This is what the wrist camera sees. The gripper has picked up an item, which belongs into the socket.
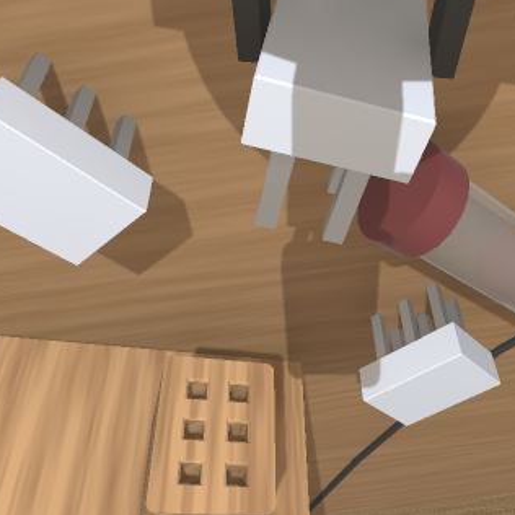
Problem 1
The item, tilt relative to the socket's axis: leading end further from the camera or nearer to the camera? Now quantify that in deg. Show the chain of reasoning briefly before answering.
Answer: Leading end at (306, 180)
30 mm back along its center line: (348, 45)
If it were straight, that would be at (355, 41)
The difference has a component of 5.6 px nearer to the camera
At about 2.87 px/mm, that's 5.6 / 2.87 = 2.0 mm
Its back end leans asin(2.0 / 30) = 4° that way, so its leading end points further from the camera
Answer: further, 4°

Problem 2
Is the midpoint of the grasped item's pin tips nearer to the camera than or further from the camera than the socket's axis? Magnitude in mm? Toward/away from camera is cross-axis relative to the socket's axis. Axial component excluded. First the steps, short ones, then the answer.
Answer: Leading end at (306, 180), socket at (216, 429)
Gap along the axis ≈ 90.3 mm
Pushed straight in, it lands at (223, 417)
Its miss has a component of 13.3 px further from the camera
Scale that way ≈ 3.39 px/mm
Offset = 13.3 / 3.39 = 3.9 mm
Answer: further, 3.9 mm

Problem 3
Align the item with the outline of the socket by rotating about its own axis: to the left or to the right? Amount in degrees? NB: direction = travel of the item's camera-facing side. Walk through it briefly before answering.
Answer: Across its leading end, its midline runs from (266, 171) to (346, 190)
Matched to the socket, that would run from (265, 175) to (346, 186)
So it's rolled about 8° to the left
Answer: right, 8°

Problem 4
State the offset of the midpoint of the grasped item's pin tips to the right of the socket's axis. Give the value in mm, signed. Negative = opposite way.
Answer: 0.8

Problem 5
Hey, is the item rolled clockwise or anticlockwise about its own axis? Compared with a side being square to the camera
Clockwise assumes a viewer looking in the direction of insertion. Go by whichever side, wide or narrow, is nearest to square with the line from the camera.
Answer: anticlockwise
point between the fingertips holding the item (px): (348, 46)
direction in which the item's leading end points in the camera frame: [-0.26, 0.68, 0.69]
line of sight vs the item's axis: 47°
